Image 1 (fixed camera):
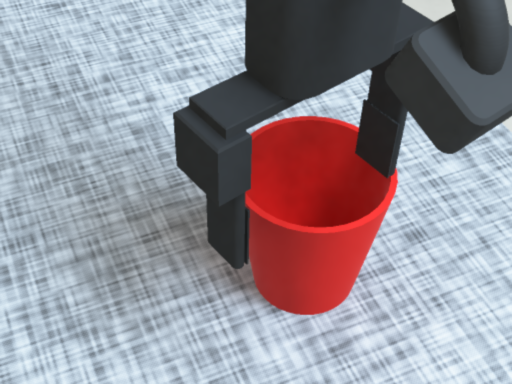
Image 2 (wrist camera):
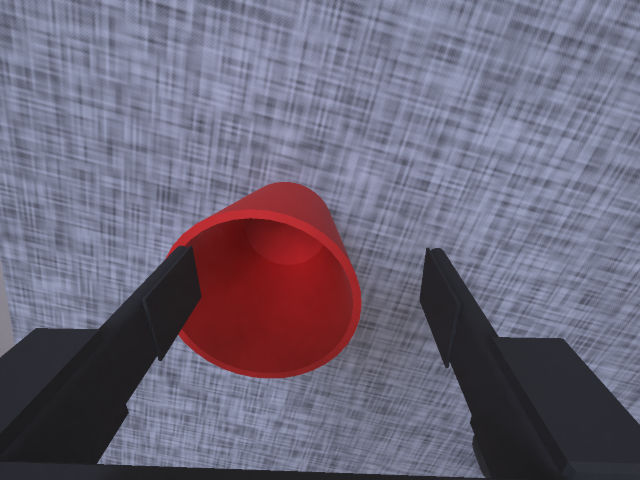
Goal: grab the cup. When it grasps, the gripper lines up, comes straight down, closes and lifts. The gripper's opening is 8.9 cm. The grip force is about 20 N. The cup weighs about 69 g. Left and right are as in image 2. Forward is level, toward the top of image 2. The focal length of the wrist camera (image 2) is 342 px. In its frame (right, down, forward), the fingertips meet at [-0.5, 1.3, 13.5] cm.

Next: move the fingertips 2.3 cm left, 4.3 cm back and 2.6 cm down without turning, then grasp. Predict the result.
It's held firmly, and lifts cleanly.

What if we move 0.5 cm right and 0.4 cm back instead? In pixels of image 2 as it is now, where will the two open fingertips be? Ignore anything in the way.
[212, 281] and [434, 284]

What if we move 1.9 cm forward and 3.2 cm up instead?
[147, 271] and [457, 275]

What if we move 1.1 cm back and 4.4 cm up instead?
[149, 378] and [453, 385]

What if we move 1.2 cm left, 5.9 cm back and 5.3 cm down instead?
[223, 311] and [369, 313]
